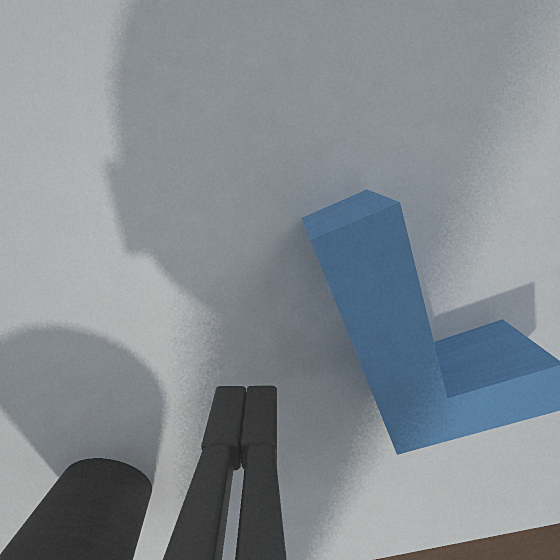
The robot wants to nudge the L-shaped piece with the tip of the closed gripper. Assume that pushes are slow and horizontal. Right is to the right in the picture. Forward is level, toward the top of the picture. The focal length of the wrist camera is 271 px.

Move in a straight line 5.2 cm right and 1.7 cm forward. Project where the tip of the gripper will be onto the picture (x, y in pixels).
(404, 358)

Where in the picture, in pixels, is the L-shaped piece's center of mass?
(412, 346)

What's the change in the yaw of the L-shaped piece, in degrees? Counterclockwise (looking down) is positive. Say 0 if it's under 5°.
0
